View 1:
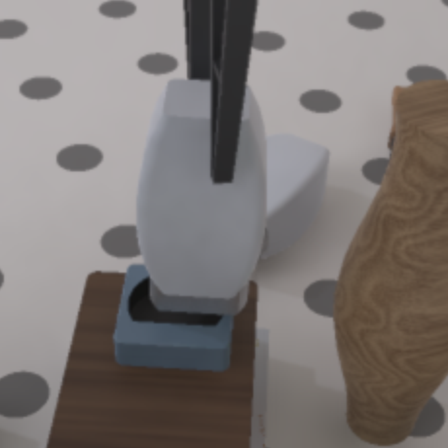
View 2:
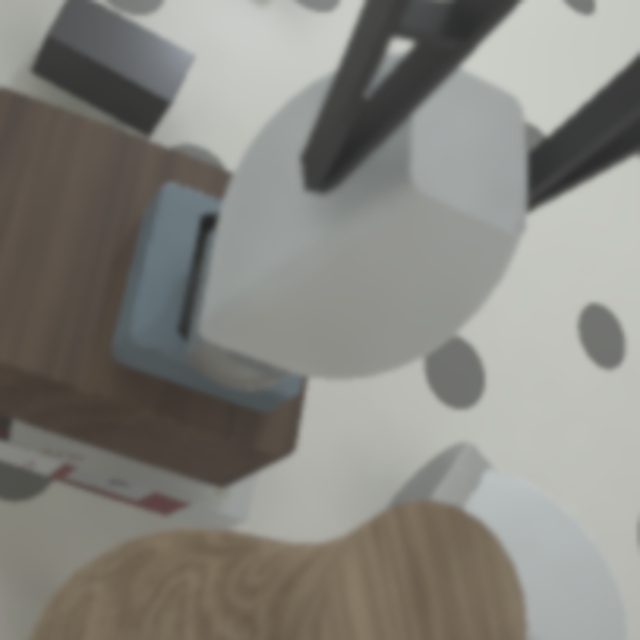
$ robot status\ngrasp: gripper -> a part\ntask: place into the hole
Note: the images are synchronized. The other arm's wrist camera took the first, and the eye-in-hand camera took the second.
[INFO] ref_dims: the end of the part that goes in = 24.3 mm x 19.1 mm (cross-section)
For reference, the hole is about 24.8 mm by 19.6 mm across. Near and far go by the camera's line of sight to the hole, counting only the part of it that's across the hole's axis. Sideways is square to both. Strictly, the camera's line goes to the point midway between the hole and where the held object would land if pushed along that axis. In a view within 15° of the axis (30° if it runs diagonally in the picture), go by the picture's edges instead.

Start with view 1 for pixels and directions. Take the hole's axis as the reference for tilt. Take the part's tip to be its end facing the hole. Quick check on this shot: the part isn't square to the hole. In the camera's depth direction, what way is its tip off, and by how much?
Toward the camera, 3°

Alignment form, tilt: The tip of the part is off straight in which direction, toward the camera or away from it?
The tip is off straight by 3° toward the camera.

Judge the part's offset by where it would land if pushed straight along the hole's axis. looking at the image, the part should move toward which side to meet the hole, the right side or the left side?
the left side

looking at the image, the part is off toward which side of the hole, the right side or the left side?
the right side

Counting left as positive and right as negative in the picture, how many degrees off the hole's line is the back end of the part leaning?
-2°

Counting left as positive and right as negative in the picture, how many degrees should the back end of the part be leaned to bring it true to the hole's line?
2°
